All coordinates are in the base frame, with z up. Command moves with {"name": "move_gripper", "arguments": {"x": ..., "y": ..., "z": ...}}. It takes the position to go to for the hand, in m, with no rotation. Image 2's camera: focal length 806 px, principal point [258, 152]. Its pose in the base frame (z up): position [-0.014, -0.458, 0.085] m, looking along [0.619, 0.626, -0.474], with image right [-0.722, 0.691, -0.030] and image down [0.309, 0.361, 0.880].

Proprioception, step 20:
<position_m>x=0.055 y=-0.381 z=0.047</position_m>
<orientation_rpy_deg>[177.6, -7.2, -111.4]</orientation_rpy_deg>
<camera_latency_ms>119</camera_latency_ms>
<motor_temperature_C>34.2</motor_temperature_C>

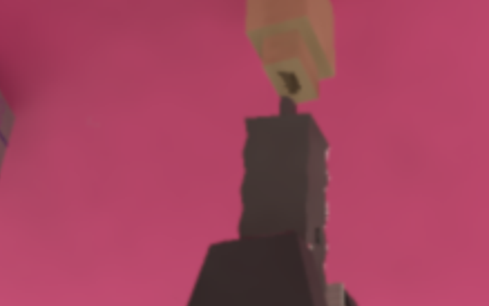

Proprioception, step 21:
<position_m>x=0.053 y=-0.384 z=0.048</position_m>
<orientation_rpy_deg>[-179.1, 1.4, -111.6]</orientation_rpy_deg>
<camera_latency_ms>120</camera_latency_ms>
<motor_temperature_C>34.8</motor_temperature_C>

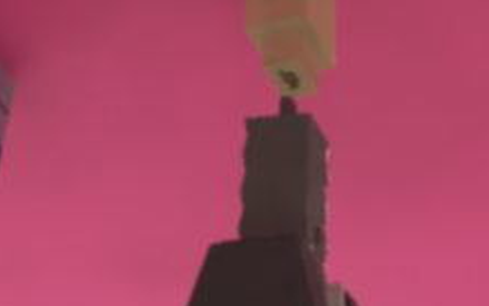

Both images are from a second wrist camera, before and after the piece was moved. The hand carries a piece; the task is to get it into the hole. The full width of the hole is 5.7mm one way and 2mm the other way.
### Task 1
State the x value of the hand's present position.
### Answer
0.053
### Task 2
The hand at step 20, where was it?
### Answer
x=0.055 y=-0.381 z=0.047
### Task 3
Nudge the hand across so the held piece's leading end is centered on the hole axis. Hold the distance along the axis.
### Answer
{"name": "move_gripper", "arguments": {"x": 0.053, "y": -0.384, "z": 0.048}}
